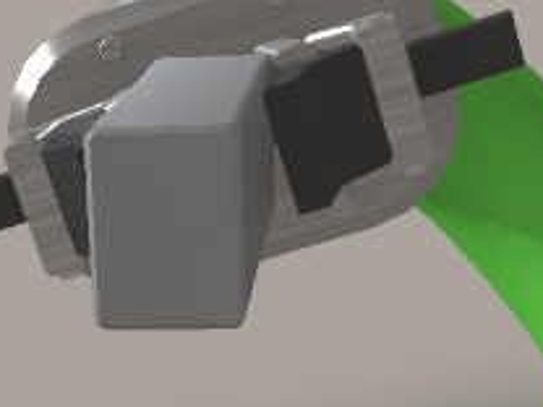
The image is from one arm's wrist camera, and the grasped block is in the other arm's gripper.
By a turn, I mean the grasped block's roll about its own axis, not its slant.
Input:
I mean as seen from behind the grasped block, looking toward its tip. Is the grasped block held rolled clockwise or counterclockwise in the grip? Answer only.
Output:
counterclockwise
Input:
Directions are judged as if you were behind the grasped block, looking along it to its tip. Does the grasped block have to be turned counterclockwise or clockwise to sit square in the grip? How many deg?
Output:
clockwise, 16°
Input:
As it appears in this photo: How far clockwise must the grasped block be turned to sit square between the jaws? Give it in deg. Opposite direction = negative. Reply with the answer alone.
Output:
-16
